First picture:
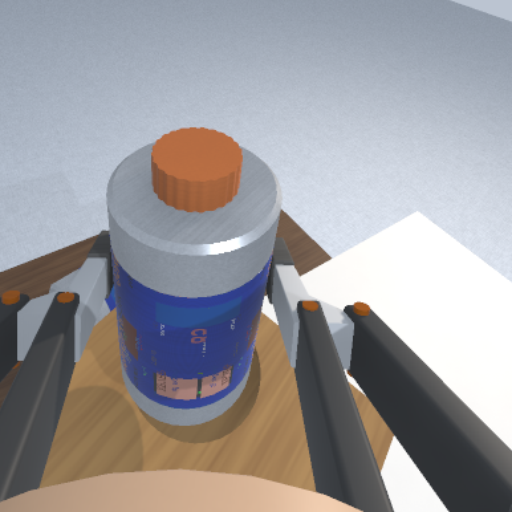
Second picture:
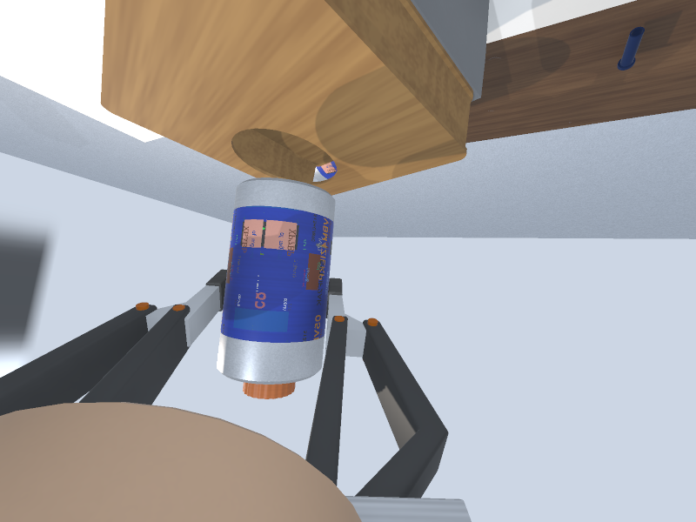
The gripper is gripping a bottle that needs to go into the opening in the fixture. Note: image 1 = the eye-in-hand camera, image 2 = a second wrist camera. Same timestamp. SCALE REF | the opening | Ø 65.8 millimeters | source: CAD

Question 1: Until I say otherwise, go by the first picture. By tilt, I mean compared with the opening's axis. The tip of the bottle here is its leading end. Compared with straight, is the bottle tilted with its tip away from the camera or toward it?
It's tilted with its tip toward the camera.
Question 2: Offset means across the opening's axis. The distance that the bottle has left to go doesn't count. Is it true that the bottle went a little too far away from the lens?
No
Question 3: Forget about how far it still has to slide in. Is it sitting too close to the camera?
Yes
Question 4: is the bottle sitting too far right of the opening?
no
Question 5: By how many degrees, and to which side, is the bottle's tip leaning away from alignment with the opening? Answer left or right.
6 degrees, right
